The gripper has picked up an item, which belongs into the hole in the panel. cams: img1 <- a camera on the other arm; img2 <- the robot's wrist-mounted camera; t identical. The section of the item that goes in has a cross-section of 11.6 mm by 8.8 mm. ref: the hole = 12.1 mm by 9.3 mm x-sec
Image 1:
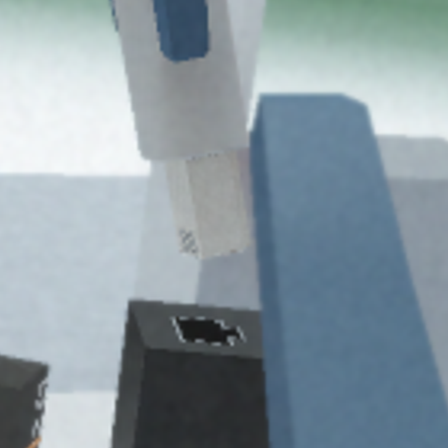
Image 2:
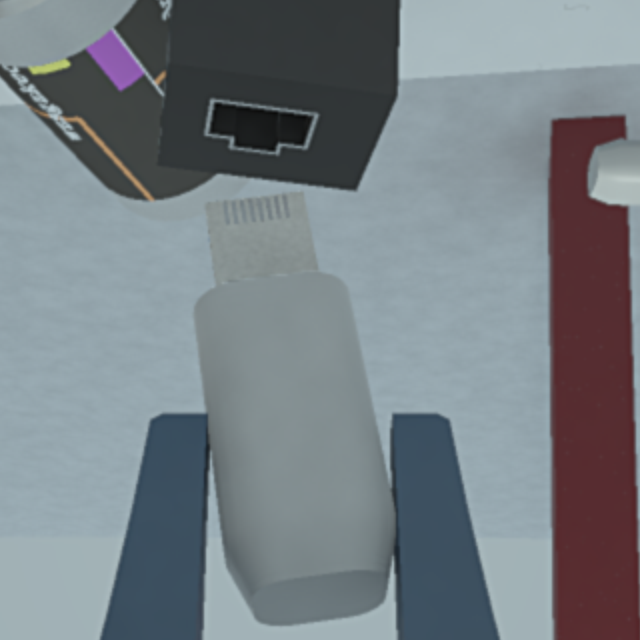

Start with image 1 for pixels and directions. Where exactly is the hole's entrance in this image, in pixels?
(201, 330)
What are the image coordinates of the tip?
(211, 252)
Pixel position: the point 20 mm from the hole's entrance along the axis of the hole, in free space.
(218, 202)
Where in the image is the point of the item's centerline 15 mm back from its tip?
(195, 153)
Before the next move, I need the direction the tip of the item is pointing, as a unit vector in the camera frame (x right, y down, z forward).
[0.18, 0.98, 0.11]
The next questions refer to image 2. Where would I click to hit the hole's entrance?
(260, 124)
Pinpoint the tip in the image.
(255, 215)
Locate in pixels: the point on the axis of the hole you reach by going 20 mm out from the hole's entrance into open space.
(251, 274)
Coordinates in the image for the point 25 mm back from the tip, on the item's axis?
(284, 386)
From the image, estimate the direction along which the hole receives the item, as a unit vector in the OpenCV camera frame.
[0.04, -0.96, 0.26]
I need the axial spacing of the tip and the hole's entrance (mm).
12.3 mm
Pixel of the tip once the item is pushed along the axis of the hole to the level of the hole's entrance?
(260, 123)
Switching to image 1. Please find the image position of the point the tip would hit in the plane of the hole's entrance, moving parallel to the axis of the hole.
(201, 330)
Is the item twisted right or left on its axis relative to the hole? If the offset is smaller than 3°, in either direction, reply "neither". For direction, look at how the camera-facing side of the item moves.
right
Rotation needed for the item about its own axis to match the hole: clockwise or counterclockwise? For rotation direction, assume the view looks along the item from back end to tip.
clockwise
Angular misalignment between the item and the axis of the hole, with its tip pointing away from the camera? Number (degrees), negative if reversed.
-6
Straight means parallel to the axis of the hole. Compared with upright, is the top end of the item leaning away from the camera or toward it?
away
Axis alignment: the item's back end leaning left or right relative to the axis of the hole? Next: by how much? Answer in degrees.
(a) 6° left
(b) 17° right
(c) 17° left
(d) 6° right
c
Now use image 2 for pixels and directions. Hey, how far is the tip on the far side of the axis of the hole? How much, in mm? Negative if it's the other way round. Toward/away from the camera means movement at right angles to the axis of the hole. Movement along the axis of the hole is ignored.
-0.1
